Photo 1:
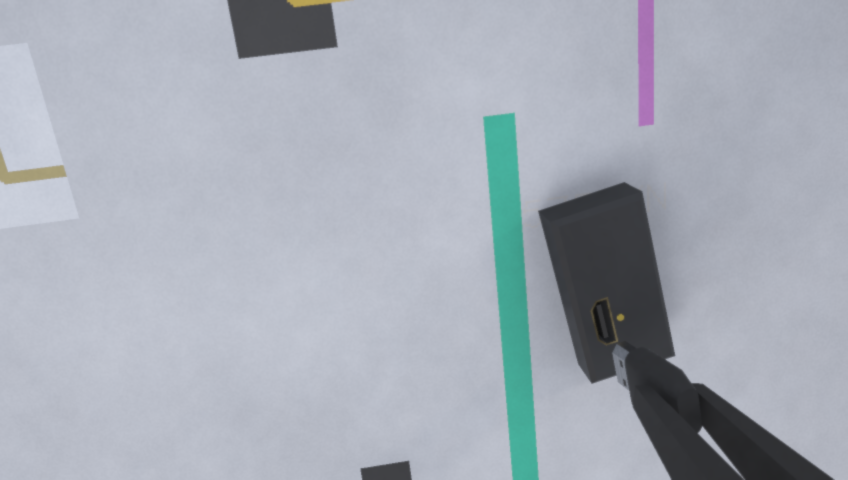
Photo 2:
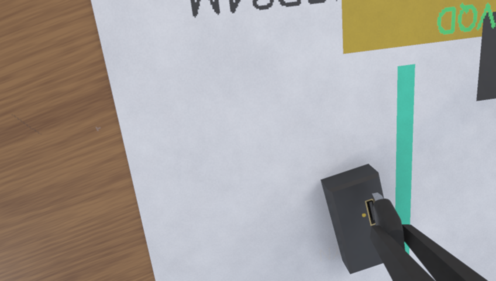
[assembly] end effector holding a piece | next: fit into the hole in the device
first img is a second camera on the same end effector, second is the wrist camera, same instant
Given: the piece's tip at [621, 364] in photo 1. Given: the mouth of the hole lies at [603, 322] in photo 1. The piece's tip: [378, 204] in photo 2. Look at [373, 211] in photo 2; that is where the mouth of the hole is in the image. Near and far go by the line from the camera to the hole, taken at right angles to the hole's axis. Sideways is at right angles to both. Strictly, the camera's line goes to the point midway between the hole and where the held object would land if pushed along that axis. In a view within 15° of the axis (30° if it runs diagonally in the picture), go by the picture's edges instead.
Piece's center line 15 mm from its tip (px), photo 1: [653, 387]
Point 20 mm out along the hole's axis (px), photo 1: [631, 354]
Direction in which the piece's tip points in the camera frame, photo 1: [-0.27, -0.21, 0.94]
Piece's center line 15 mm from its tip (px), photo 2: [386, 222]
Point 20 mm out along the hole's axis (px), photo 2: [391, 232]
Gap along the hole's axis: 9.2 mm
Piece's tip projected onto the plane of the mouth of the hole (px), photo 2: [370, 196]
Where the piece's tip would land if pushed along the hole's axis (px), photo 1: [609, 349]

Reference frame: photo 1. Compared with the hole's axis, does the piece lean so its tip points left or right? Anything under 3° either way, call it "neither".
Left

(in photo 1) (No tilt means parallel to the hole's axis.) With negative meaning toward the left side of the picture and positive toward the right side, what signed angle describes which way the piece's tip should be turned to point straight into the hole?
+10°

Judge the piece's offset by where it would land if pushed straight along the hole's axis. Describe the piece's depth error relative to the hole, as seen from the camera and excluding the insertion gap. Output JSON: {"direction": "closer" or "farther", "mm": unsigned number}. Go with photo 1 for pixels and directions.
{"direction": "farther", "mm": 8.5}
